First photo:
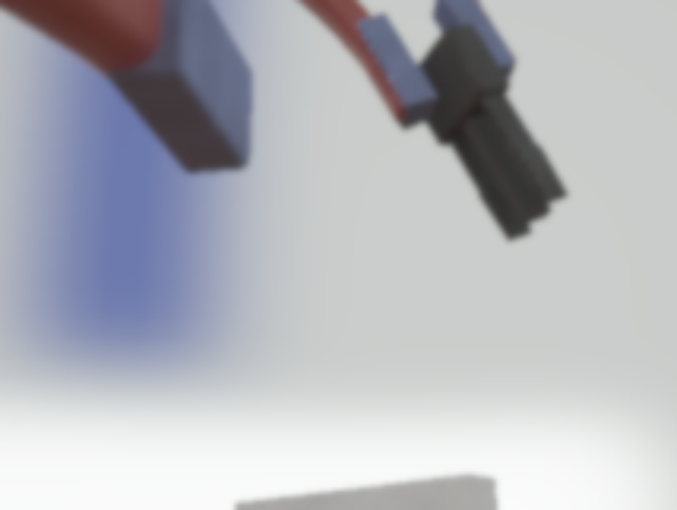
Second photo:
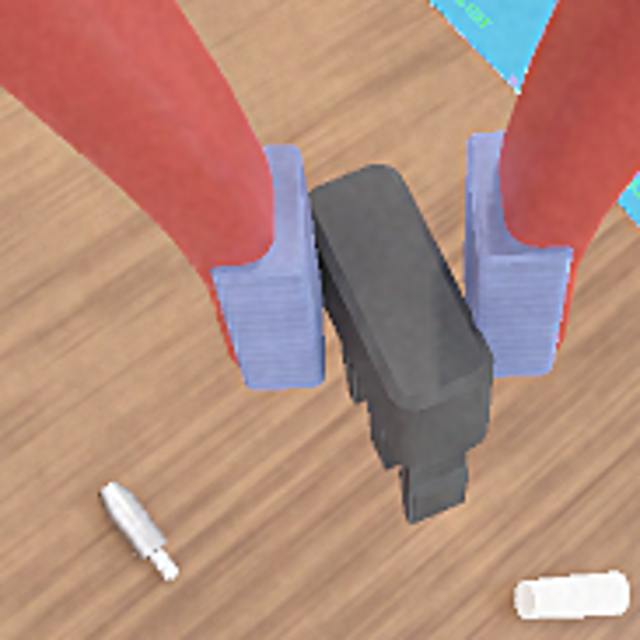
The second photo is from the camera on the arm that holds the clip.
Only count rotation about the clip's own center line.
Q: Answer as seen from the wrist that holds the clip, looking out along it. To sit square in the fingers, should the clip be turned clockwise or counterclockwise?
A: clockwise
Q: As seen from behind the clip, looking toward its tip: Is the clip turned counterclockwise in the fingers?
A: yes
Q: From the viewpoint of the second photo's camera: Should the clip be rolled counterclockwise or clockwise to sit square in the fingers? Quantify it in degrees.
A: 21 degrees clockwise
